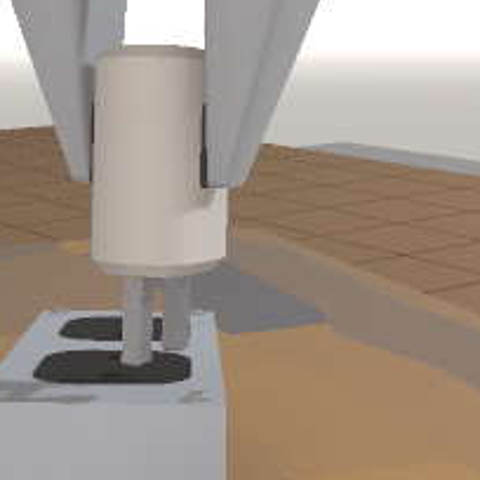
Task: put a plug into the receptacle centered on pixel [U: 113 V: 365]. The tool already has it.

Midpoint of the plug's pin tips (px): [156, 356]
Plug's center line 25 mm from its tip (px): [159, 238]
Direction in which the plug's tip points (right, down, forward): [-0.02, 0.99, 0.10]
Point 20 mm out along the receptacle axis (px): [113, 279]
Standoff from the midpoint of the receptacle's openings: 6 mm
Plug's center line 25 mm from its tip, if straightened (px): [157, 238]
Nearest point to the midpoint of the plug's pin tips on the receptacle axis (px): [113, 338]
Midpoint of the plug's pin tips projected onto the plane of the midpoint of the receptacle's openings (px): [156, 385]
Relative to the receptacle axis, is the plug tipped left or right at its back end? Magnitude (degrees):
1° right
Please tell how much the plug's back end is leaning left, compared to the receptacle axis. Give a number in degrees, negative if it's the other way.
-1
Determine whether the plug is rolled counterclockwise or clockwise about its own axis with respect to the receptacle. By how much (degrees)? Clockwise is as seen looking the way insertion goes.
20° clockwise
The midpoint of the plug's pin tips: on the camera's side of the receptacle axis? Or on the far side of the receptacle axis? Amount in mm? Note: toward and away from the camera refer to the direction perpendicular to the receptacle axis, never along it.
Unclear from this view: somewhere between 34 mm to the camera's side and 21 mm to the camera's side. I'd look again from closer, or from another side.
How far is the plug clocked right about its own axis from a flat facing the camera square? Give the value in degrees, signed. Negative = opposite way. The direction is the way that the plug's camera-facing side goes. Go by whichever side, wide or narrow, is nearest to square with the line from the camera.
-21
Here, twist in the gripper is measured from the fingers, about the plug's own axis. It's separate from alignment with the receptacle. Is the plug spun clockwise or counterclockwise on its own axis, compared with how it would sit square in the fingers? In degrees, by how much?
2° counterclockwise
